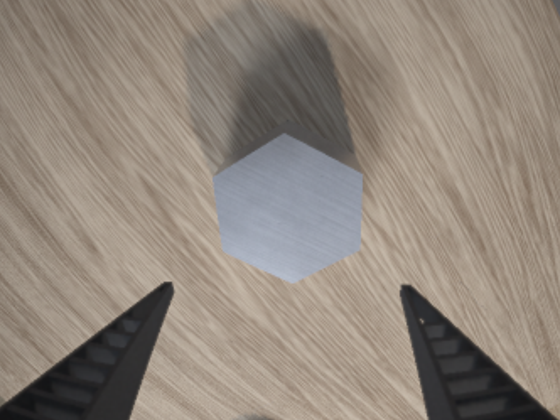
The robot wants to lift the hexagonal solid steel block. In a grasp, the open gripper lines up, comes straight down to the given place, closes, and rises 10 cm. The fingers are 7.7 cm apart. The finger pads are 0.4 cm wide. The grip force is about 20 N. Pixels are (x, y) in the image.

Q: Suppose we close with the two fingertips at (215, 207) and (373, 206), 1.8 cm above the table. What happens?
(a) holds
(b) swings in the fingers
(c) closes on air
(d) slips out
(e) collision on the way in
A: a
